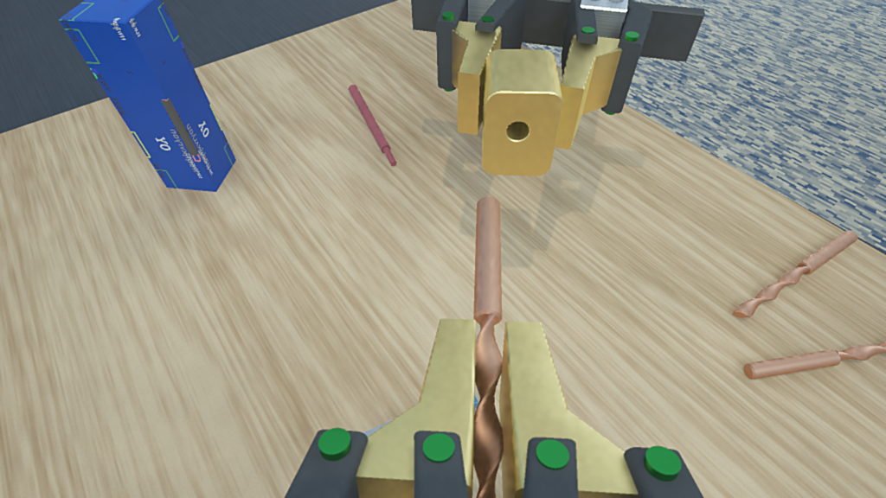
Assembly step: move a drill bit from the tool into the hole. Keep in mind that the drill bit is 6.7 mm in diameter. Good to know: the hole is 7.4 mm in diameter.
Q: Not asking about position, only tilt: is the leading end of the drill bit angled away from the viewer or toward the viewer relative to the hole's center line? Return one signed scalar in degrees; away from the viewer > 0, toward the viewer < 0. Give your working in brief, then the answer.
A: If it were straight, the drill bit would be seen about 44° from end-on
It's seen about 43° from end-on
Its rear end leans 44 - 43 = 1° toward the viewer, so its leading end points away from the viewer
=> 1
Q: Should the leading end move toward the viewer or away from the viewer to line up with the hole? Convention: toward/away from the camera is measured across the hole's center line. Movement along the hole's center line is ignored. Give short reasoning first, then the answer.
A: Leading end at [488, 203], hole at [517, 131]
Gap along the axis ≈ 29.9 mm
Pushed straight in, it lands at [488, 139]
Its miss has a component of 6.0 px away from the viewer
Scale that way ≈ 2.54 px/mm
Offset = 6.0 / 2.54 = 2.4 mm
=> toward
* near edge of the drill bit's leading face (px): [487, 196]
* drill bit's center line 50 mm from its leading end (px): [487, 360]
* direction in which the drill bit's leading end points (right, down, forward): [0.07, -0.75, 0.66]
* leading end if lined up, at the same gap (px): [522, 195]
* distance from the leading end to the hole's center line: 9.9 mm
